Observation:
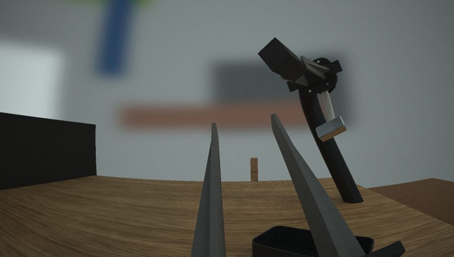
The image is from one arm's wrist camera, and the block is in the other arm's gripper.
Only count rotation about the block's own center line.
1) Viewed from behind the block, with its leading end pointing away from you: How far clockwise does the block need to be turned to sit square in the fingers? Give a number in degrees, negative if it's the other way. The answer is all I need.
-18
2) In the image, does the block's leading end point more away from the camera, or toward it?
Toward
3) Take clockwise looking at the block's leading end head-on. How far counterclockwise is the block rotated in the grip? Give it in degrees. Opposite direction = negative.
18
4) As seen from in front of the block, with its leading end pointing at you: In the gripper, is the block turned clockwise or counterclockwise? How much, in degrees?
Counterclockwise, 18°
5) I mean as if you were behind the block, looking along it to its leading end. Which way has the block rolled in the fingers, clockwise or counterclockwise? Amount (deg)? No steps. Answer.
Clockwise, 18°
